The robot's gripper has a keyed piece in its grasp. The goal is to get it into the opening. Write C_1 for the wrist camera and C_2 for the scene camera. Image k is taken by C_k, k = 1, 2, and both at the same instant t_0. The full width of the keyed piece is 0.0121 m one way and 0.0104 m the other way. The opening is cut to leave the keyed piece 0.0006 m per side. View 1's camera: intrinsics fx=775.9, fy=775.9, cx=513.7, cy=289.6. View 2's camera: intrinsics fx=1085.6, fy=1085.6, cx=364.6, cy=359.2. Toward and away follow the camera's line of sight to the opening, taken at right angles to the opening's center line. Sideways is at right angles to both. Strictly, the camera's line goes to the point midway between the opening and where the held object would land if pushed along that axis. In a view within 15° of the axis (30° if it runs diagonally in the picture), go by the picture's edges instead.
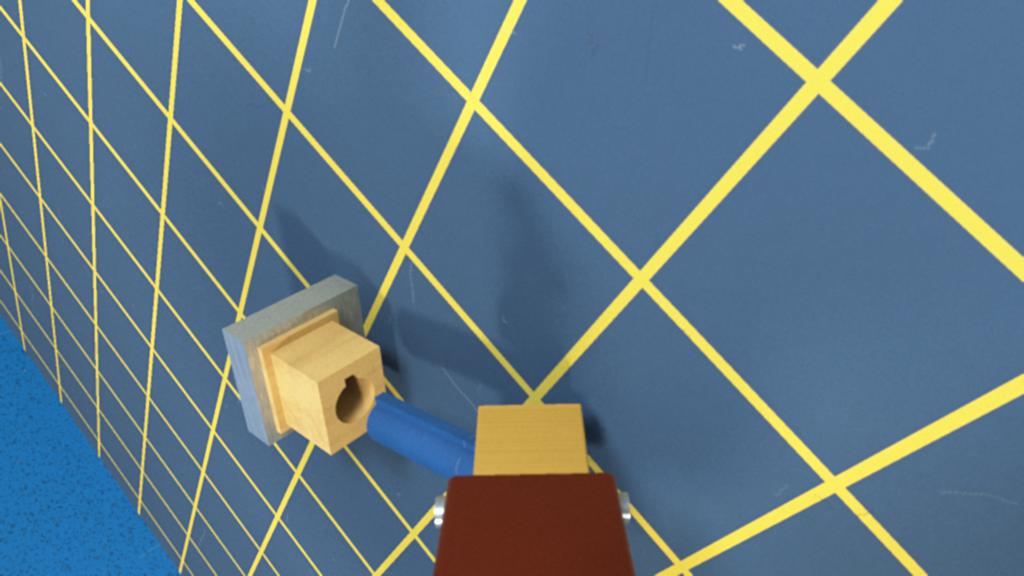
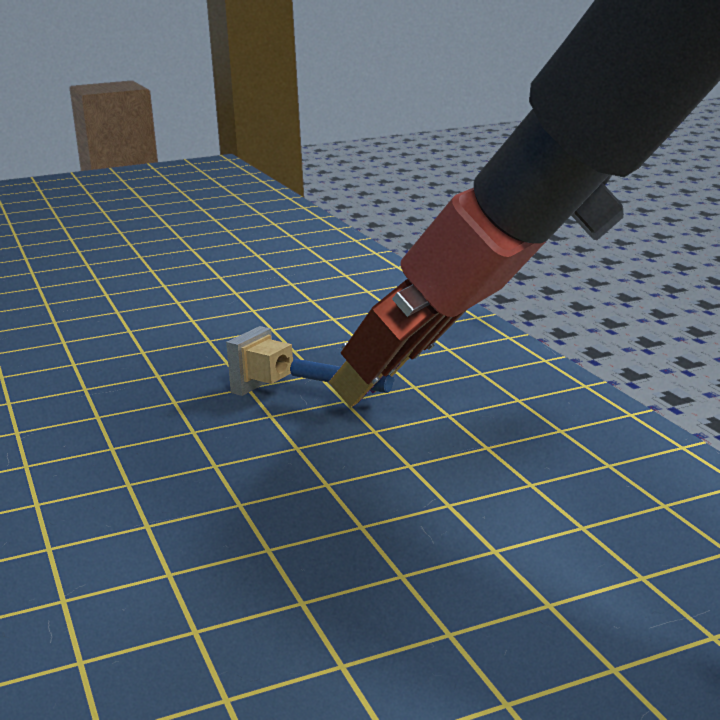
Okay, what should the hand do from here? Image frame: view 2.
Swing the keyed piece's back end 2.9° down in the image and 5.4° towards the camera, pivoting on its tip. Then push it straight in.
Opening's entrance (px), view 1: [355, 400]
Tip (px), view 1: [382, 418]
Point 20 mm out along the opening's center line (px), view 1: [412, 436]
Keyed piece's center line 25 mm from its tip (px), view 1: [459, 456]
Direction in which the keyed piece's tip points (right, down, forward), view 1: [-0.75, -0.22, 0.63]
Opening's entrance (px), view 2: [281, 364]
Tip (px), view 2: [294, 367]
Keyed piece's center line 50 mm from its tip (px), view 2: [367, 380]
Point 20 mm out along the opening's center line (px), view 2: [308, 370]
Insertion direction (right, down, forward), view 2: [-0.82, -0.19, 0.54]
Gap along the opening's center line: 9.7 mm
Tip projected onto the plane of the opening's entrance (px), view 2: [281, 364]
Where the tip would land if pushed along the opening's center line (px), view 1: [355, 401]
